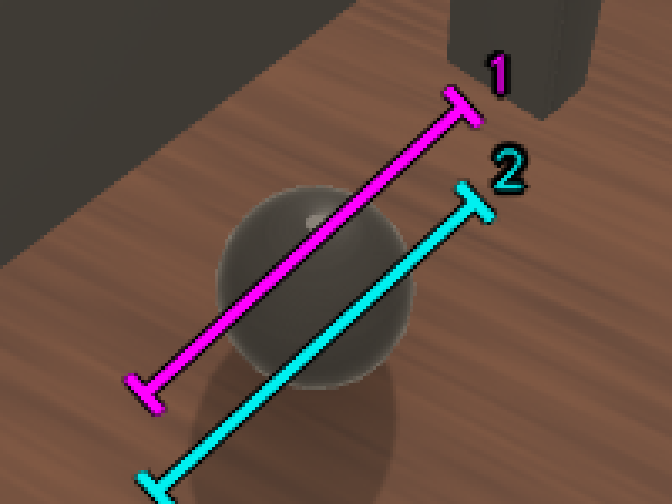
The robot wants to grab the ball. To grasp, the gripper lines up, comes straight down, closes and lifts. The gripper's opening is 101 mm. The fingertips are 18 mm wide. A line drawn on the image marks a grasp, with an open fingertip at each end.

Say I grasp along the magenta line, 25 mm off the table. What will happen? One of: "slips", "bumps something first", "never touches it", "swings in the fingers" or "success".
success
